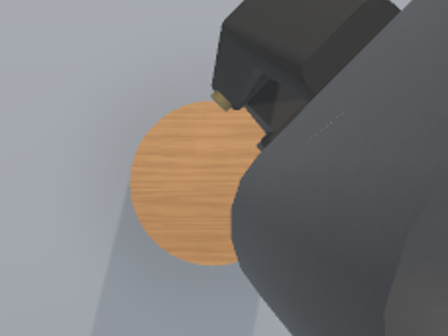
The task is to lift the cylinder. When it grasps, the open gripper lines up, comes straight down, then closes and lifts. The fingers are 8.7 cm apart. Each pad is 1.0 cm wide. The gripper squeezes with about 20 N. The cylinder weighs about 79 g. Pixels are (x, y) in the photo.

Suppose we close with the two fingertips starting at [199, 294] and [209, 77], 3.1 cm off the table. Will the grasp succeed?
Yes
